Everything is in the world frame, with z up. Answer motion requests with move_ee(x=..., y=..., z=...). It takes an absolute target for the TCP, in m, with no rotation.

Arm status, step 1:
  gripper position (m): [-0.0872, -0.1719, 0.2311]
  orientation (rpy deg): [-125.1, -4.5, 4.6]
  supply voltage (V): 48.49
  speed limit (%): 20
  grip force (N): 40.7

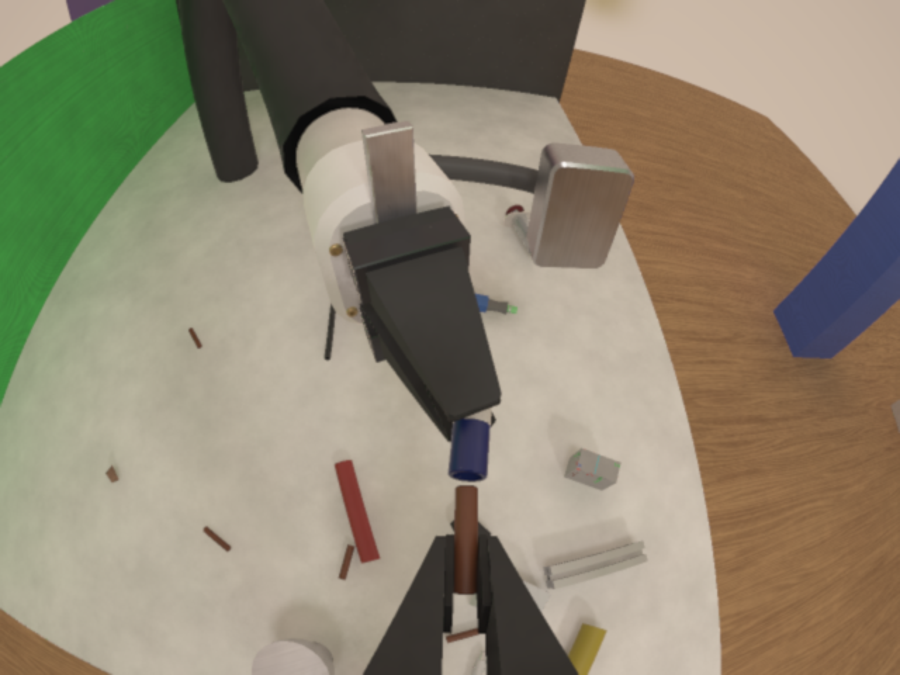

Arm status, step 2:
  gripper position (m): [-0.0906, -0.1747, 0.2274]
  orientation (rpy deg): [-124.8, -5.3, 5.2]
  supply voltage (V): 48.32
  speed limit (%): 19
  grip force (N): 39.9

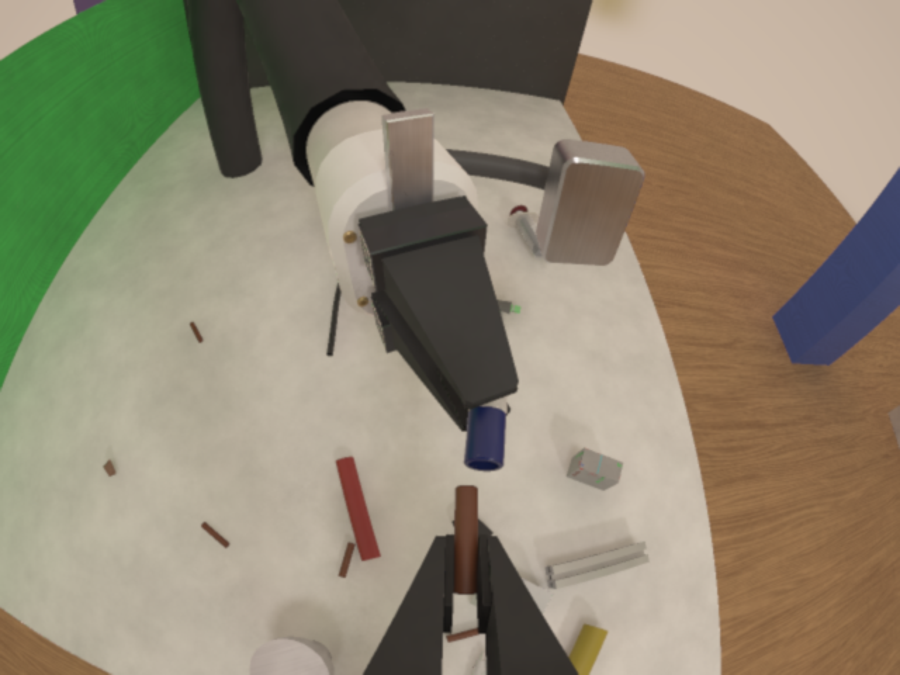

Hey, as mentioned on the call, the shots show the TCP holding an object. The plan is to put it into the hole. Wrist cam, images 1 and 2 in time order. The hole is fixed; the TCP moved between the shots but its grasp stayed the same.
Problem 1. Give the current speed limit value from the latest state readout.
19%
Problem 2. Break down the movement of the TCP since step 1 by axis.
[-0.0034, -0.0028, -0.0037]
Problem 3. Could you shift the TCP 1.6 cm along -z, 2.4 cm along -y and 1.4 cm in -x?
move_ee(x=-0.1046, y=-0.1987, z=0.2114)
